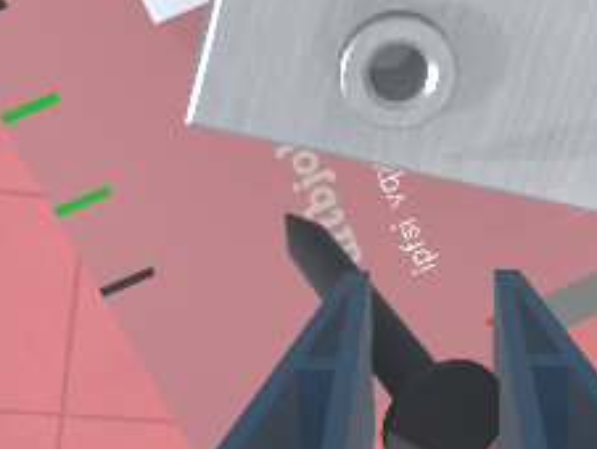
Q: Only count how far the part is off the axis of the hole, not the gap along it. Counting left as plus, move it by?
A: -18 mm
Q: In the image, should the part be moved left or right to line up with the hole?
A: Right
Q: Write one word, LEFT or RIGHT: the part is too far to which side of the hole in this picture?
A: LEFT
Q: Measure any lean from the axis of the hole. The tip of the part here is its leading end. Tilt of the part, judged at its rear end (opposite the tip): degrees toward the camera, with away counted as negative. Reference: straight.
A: -5.2°
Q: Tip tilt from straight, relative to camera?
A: 5.2° toward the camera.
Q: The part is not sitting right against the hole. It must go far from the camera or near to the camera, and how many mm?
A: Near to the camera, by 12 mm.
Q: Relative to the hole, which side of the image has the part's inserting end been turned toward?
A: Left
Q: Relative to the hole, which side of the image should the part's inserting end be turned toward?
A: Right
